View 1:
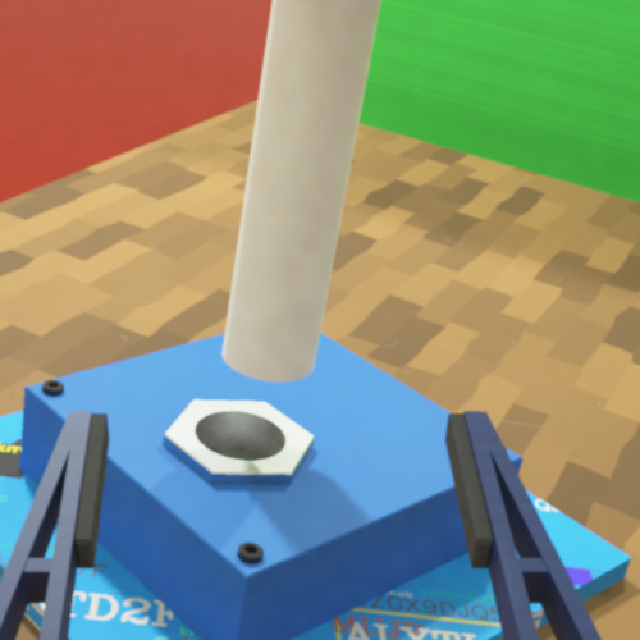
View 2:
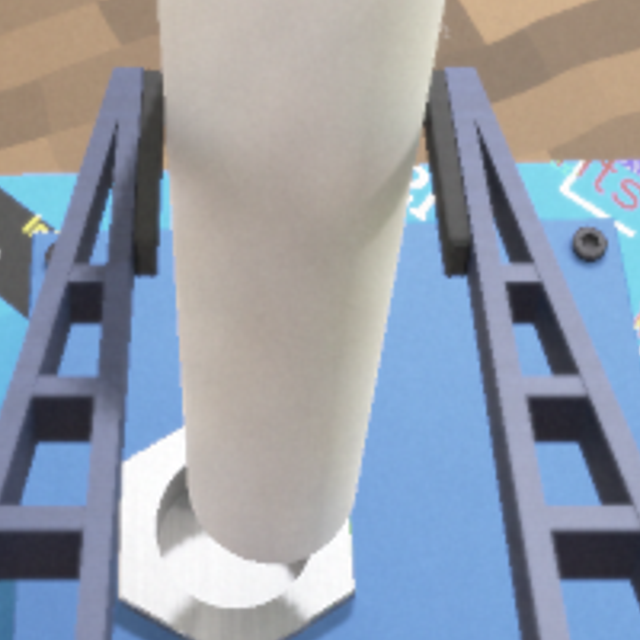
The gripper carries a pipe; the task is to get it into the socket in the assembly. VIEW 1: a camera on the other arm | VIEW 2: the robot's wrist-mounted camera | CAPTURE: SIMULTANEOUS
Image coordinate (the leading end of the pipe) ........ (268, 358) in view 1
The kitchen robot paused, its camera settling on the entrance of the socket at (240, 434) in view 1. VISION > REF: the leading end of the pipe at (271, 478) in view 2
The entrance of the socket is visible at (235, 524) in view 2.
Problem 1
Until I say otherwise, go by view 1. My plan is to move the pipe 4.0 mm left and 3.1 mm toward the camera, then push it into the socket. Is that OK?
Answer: Yes. It's already straight, so go ahead.

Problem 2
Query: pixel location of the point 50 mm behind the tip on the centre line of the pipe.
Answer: (298, 173)

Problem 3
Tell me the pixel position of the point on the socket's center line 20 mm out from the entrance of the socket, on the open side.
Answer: (250, 367)

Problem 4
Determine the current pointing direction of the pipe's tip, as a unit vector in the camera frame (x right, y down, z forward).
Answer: [-0.13, 0.88, 0.45]

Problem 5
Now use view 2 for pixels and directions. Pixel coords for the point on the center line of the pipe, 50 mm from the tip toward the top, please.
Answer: (280, 326)

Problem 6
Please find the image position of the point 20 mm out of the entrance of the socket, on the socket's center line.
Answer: (235, 478)

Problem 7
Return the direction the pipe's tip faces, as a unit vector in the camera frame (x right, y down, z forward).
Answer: [0.00, 0.60, 0.80]

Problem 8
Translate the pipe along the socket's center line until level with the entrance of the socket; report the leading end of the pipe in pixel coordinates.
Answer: (269, 528)

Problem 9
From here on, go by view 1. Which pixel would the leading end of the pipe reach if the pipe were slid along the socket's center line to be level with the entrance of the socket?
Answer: (256, 431)
